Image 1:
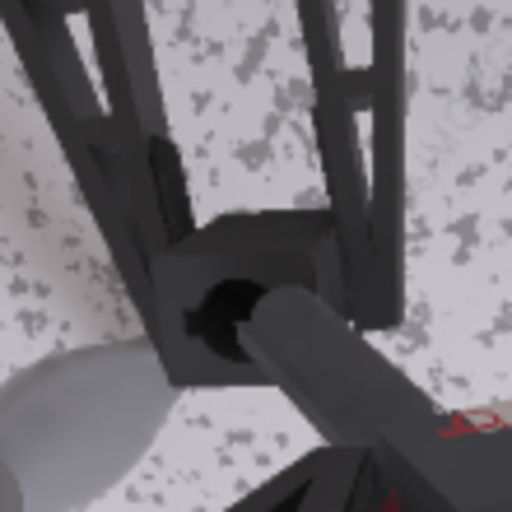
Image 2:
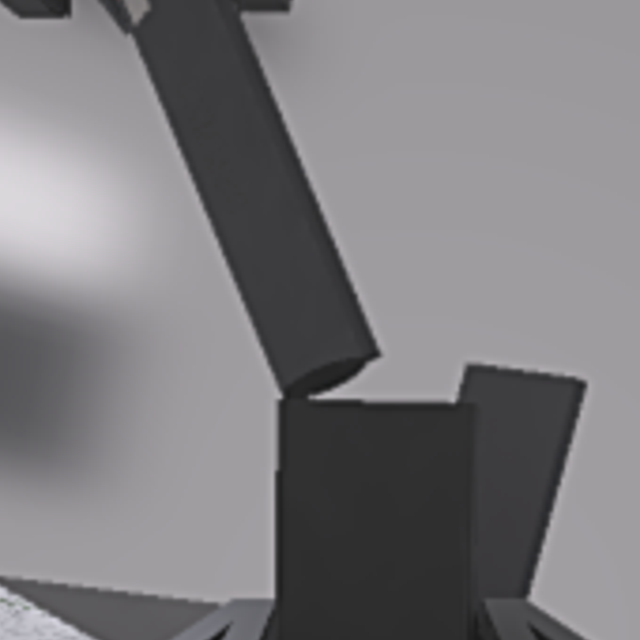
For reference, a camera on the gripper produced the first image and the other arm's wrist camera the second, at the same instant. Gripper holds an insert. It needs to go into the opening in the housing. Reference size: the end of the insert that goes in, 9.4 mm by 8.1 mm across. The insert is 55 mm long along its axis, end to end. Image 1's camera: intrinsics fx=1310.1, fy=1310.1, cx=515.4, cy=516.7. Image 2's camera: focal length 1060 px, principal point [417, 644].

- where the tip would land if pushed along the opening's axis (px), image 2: [324, 402]
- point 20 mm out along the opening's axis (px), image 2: [389, 157]
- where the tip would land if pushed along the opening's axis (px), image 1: [291, 320]
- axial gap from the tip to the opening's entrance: 2.0 mm
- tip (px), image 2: [324, 379]
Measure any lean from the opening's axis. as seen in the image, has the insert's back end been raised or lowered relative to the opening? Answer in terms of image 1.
it's been lowered.
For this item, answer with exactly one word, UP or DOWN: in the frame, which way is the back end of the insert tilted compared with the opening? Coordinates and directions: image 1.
DOWN
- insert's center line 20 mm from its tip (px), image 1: [358, 393]
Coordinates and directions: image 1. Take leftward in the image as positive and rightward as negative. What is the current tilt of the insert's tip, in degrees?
25°
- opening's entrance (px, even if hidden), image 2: [384, 403]
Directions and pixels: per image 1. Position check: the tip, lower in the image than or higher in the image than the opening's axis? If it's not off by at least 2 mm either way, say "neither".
neither
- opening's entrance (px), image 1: [239, 321]
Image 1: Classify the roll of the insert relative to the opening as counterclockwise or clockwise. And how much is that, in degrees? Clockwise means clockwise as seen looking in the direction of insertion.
0°
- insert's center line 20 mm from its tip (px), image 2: [237, 168]
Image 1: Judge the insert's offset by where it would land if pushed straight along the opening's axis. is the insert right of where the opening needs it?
yes
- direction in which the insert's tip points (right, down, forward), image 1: [-0.45, -0.43, 0.78]
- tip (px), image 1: [288, 324]
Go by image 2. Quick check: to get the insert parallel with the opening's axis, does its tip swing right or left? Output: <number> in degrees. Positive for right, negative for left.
-23
